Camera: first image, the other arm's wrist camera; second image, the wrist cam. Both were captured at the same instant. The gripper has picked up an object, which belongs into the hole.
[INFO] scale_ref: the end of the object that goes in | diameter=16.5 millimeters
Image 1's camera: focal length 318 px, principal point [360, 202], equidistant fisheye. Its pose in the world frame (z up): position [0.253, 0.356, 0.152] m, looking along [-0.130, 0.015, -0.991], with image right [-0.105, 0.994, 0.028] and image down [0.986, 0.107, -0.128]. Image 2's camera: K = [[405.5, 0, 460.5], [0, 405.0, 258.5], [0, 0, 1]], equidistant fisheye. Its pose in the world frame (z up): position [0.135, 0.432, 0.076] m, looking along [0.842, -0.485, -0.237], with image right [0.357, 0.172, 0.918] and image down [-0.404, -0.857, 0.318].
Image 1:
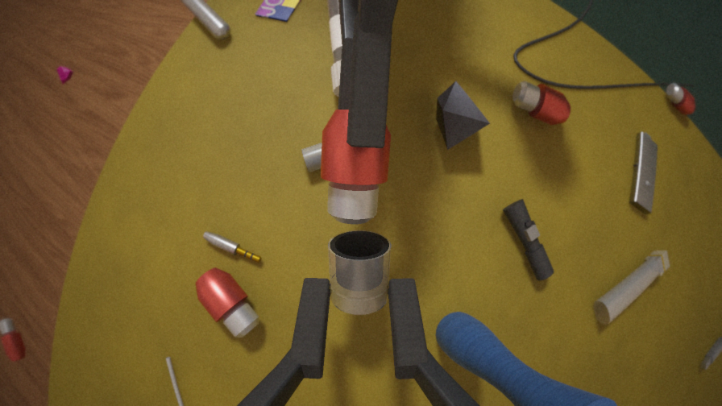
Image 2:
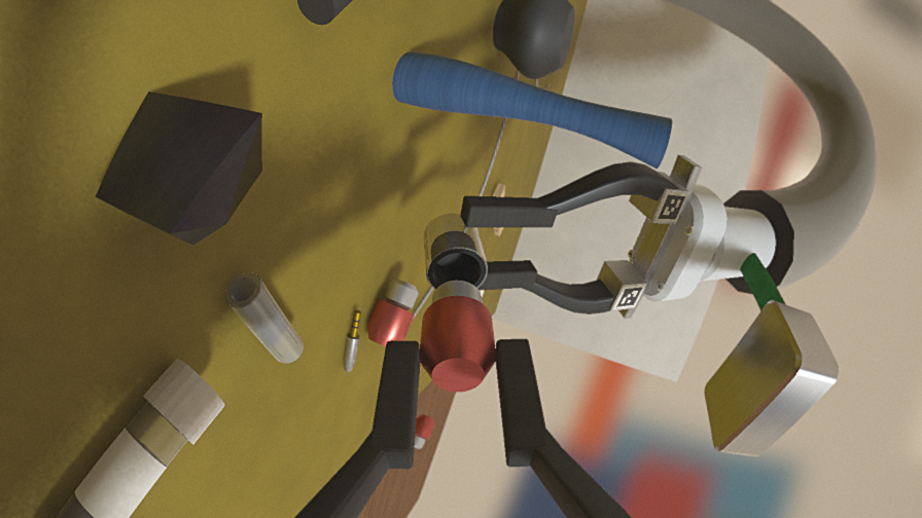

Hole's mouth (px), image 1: [359, 244]
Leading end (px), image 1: [351, 218]
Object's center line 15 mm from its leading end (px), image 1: [354, 174]
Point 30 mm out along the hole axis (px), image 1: [359, 159]
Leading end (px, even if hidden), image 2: [456, 295]
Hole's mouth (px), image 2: [457, 272]
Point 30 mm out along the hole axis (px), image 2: [468, 335]
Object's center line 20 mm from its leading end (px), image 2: [457, 336]
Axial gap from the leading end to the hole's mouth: 9.5 mm
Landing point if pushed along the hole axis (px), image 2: [454, 278]
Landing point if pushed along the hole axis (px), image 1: [351, 243]
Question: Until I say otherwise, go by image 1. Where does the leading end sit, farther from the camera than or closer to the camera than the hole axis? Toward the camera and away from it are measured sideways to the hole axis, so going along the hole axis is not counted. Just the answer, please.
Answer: Farther
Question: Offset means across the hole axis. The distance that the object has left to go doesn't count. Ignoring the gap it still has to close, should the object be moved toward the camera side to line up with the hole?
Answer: Yes
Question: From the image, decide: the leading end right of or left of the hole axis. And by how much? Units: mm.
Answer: 2.6 mm left
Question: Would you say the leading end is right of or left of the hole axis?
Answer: Left
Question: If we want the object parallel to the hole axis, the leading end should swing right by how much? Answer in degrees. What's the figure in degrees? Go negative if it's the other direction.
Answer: 3
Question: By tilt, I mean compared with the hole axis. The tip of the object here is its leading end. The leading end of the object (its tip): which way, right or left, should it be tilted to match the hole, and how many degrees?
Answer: Right, 3°
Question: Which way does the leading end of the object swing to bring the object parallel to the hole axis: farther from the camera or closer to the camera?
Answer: Farther
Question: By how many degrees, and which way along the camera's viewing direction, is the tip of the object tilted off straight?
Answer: 6° toward the camera
